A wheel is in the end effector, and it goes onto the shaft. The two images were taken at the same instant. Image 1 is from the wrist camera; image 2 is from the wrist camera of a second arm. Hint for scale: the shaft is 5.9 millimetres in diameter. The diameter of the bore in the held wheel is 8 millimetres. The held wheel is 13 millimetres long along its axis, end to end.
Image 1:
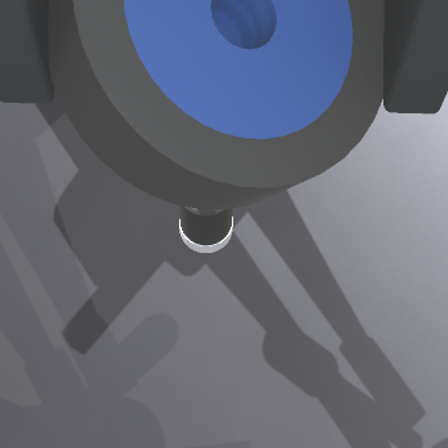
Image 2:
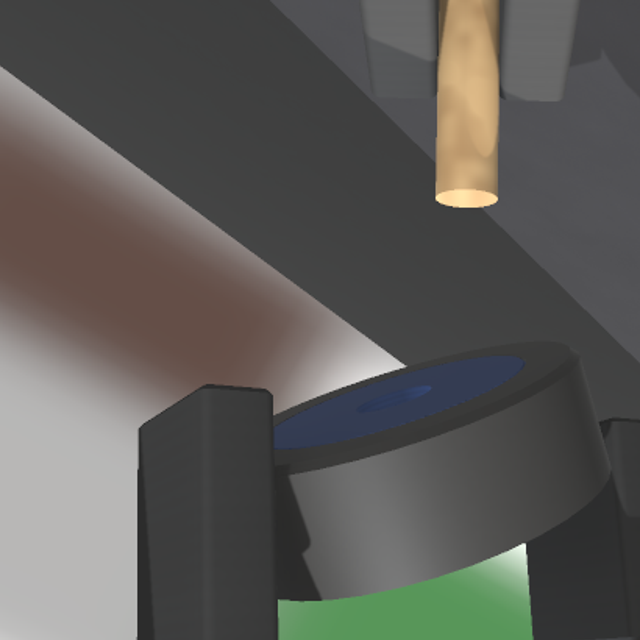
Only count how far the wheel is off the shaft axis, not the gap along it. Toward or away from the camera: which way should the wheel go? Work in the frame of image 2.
Toward the camera

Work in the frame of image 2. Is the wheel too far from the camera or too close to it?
Too far from the camera, by 10.3 mm.

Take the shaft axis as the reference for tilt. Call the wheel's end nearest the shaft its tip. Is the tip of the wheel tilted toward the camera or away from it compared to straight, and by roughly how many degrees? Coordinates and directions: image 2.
Toward the camera, 17°

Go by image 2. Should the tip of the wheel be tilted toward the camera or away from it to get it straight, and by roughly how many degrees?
Away from the camera, 17°

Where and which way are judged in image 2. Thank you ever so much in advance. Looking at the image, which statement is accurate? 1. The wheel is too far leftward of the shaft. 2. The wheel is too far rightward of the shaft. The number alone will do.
1

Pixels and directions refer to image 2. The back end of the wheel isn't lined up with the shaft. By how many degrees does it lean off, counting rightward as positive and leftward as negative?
+18°

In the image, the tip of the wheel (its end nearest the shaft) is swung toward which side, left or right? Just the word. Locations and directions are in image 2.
left

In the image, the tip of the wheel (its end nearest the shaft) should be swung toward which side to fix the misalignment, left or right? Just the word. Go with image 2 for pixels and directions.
right
